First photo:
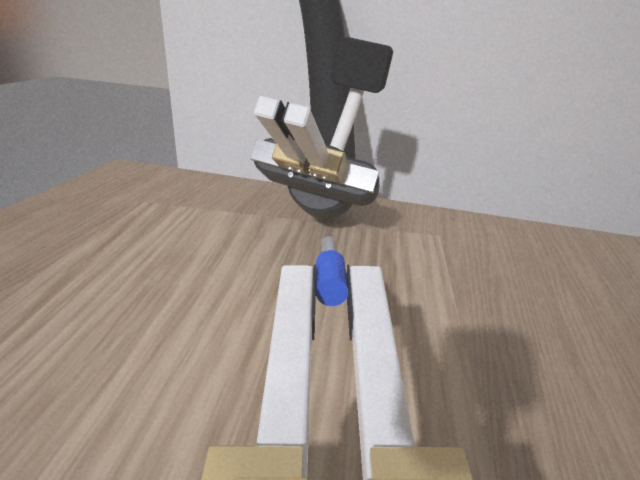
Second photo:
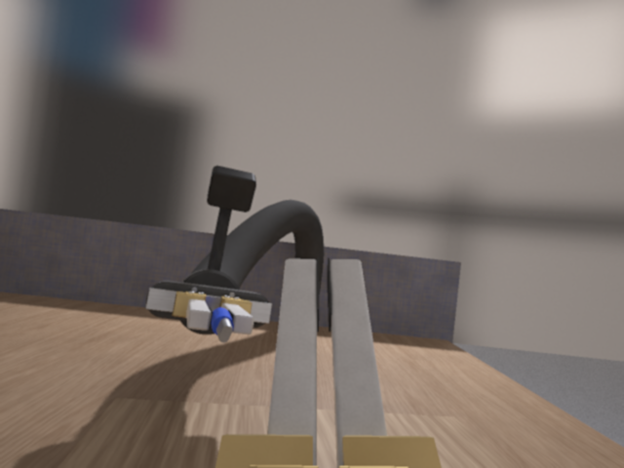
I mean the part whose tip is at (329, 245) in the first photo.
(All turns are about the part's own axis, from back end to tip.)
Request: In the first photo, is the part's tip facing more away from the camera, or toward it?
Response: Away

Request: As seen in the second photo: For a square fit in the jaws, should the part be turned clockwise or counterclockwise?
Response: Counterclockwise

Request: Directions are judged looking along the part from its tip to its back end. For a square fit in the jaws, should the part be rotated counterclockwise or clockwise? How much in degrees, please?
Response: Counterclockwise, 15 degrees

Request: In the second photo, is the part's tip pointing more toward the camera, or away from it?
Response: Toward
